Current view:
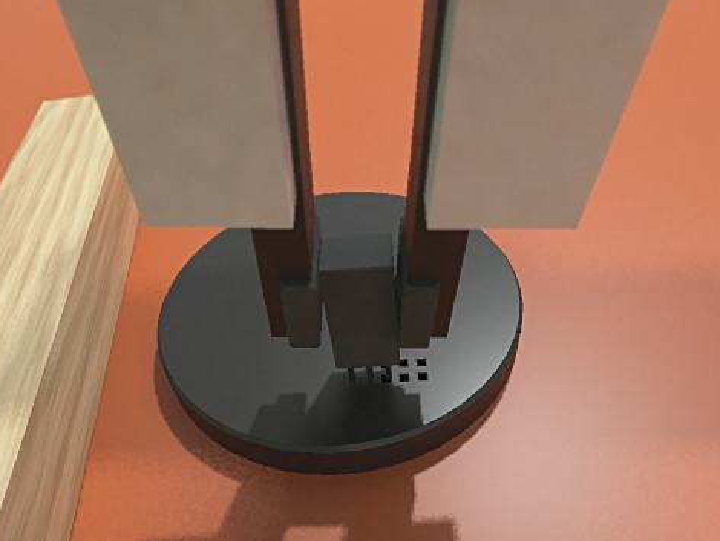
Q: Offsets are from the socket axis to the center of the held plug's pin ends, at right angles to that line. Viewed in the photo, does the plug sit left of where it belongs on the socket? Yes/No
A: Yes

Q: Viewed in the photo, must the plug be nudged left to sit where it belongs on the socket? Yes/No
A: No

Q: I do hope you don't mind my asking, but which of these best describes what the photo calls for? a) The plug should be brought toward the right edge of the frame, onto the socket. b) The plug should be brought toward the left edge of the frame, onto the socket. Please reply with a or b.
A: a

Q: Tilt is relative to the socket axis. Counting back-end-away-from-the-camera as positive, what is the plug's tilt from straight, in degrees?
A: -2.0 degrees

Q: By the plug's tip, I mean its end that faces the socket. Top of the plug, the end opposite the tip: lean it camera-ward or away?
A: Away
